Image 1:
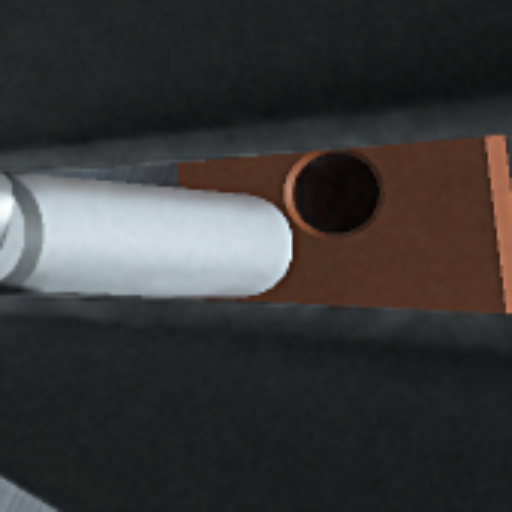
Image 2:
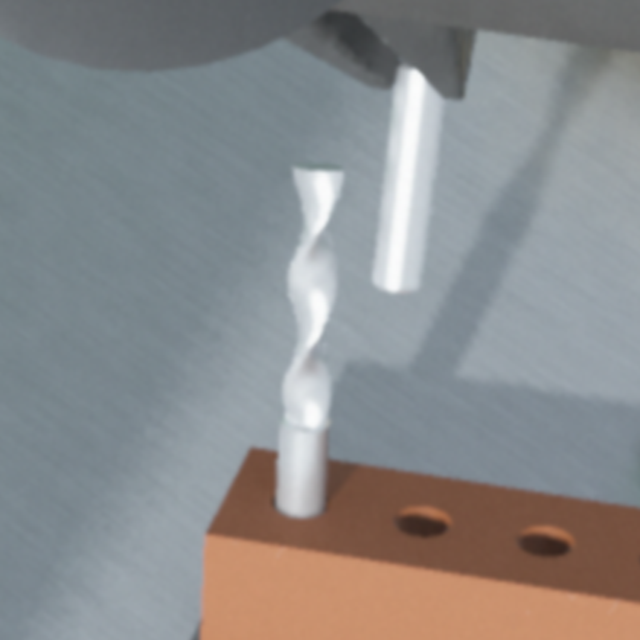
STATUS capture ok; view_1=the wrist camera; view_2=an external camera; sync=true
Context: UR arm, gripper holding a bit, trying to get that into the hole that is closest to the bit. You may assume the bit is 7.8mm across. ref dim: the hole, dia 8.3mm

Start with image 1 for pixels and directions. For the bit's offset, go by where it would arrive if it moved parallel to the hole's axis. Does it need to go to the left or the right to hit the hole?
left
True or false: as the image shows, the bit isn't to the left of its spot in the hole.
True
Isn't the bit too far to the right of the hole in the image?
Yes
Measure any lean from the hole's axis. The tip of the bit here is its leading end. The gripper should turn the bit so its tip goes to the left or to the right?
So the tip goes to the left.
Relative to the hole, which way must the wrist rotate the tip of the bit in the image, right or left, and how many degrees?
Left, 12 degrees
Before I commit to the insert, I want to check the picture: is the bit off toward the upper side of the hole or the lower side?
It's off toward the lower side in the picture.
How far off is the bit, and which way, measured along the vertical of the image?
6.4 mm toward the bottom
